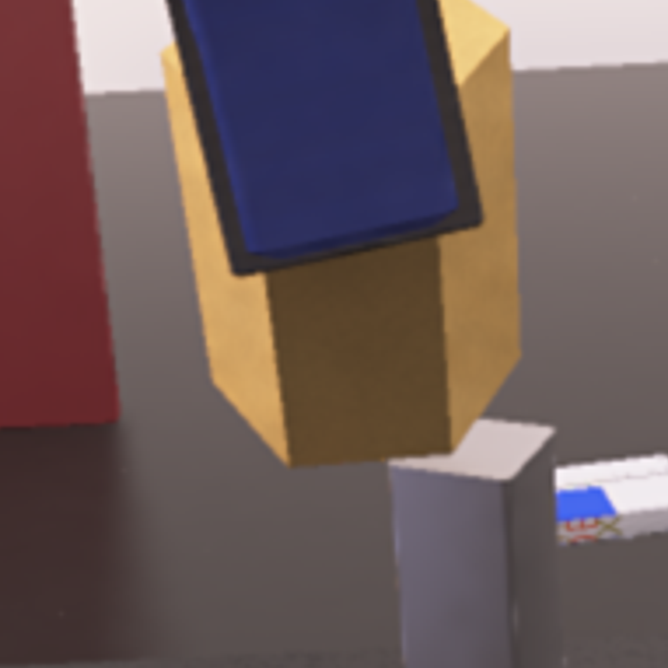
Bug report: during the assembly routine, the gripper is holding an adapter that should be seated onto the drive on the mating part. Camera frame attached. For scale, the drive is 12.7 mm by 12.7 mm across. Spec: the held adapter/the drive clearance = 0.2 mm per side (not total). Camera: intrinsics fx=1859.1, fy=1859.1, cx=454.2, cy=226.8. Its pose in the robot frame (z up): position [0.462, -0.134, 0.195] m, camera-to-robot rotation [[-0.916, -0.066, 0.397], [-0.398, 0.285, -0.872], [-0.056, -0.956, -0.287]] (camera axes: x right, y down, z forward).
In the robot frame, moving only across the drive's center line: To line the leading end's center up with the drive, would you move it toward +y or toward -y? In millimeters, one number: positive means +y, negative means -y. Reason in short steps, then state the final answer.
Move to the right ≈ 9.7 mm, along [-0.90, -0.44, 0.00]
Move away from the viewer ≈ -1.5 mm, along [0.44, -0.90, 0.00]
y: 9.7 × -0.44 + -1.5 × -0.9 = -2.9 mm
=> -2.9
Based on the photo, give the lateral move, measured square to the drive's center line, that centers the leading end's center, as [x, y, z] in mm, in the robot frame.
[-9.4, -2.9, 0.0]
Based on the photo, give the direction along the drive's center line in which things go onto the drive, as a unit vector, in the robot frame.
[0.00, 0.00, -1.00]
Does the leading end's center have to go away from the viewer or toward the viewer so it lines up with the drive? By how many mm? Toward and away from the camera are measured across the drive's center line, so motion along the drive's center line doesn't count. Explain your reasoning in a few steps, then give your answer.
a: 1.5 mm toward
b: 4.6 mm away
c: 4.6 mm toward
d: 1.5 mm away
Leading end at (367, 371), drive at (472, 445)
Gap along the axis ≈ 7.9 mm
Pushed straight on, it lands at (372, 446)
Its miss has a component of 6.2 px away from the viewer
Scale that way ≈ 4.1 px/mm
Offset = 6.2 / 4.1 = 1.5 mm
=> a
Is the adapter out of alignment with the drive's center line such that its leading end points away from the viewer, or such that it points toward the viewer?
Away
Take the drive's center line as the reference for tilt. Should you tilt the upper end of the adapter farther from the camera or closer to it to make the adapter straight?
farther
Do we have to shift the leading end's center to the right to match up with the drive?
Yes
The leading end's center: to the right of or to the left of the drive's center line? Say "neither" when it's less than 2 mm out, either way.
Left
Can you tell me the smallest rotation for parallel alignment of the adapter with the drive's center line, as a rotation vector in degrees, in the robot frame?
[18, 8, 0]
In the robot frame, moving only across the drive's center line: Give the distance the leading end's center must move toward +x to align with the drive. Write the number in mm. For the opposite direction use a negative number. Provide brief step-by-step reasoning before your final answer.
Move to the right ≈ 9.7 mm, along [-0.90, -0.44, 0.00]
Move away from the viewer ≈ -1.5 mm, along [0.44, -0.90, 0.00]
x: 9.7 × -0.9 + -1.5 × 0.44 = -9.4 mm
=> -9.4
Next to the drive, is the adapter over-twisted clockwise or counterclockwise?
clockwise
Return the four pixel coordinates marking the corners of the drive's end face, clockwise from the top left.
(385, 464), (439, 414), (556, 428), (508, 480)
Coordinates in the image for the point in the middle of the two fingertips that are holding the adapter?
(357, 198)
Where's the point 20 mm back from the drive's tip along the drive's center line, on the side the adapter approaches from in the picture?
(461, 249)
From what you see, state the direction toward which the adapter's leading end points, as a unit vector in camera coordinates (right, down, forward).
[0.04, 0.80, 0.60]
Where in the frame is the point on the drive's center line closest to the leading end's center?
(468, 370)
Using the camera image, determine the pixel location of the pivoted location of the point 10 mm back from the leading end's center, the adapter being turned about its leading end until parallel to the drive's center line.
(359, 272)
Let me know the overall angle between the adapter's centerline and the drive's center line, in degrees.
20
